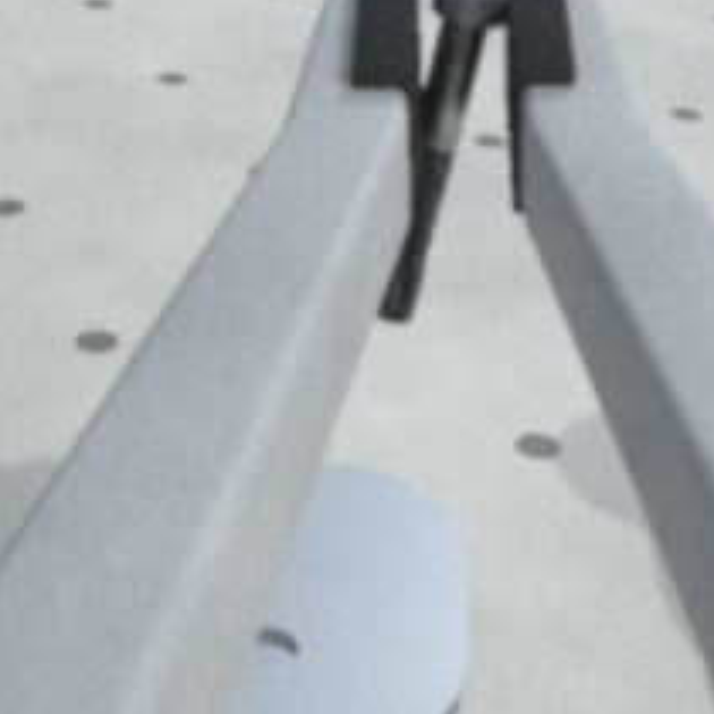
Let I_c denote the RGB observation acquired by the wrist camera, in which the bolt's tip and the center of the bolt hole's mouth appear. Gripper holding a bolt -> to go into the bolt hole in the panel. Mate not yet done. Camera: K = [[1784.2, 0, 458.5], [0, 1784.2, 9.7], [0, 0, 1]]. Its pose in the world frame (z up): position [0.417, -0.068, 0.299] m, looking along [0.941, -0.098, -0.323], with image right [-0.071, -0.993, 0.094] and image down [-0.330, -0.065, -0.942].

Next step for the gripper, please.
Tilt the bolt's tail end 8° left, pivoting on its lower end. Move the bolt 8 mm left and 6 mm to the near side. Then slide it straight in.
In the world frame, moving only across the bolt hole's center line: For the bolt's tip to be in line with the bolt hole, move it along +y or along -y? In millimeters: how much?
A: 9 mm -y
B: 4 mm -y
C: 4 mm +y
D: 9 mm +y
D
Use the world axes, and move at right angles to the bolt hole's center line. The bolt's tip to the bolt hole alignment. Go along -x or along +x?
-x
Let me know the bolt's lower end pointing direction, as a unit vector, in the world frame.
[0.00, 0.14, -0.99]
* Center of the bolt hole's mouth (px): (267, 647)
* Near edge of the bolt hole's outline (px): (264, 667)
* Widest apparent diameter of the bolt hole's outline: 60 px
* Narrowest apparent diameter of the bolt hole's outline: 40 px
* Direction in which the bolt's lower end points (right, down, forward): [-0.23, 0.92, 0.31]
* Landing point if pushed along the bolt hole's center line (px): (364, 612)
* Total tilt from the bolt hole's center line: 8°
